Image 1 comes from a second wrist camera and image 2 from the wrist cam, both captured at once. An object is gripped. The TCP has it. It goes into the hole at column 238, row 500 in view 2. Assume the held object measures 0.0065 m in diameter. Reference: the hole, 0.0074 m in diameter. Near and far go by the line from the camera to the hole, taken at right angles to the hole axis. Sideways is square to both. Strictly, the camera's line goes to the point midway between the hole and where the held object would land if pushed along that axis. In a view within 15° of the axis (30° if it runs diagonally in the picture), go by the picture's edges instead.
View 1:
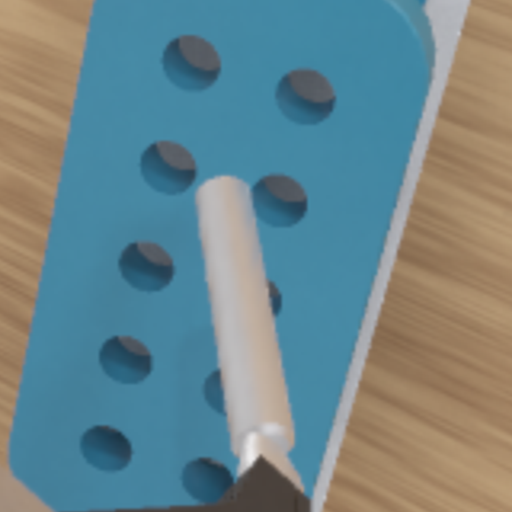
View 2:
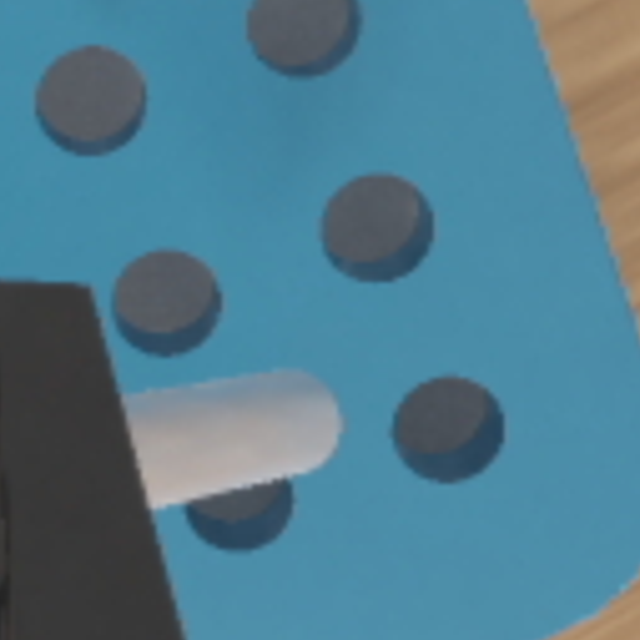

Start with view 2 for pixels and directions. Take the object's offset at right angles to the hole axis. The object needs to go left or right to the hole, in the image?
Left
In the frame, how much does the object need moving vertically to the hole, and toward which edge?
9.4 mm, toward the bottom edge
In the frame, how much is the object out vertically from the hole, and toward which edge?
9.4 mm, toward the top edge
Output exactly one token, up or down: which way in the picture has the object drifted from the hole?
up
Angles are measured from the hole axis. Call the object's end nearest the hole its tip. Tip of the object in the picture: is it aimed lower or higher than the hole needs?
lower
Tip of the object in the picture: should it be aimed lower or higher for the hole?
higher
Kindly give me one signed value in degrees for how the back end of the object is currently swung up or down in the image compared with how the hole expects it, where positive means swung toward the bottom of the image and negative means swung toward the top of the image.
-7°
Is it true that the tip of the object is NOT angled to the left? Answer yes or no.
yes
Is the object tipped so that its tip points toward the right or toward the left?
Its tip points toward the right.
